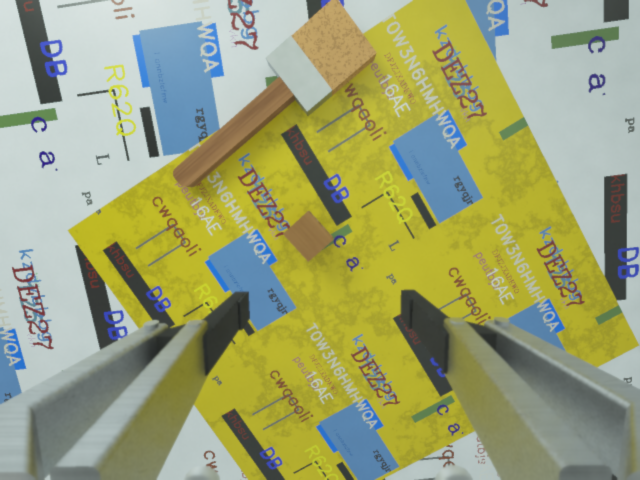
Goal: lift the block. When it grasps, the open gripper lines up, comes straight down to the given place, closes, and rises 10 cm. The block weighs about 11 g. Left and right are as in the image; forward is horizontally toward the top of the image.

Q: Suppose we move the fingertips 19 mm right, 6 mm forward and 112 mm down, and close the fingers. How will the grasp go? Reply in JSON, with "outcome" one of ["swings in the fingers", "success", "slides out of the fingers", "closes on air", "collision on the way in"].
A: {"outcome": "collision on the way in"}
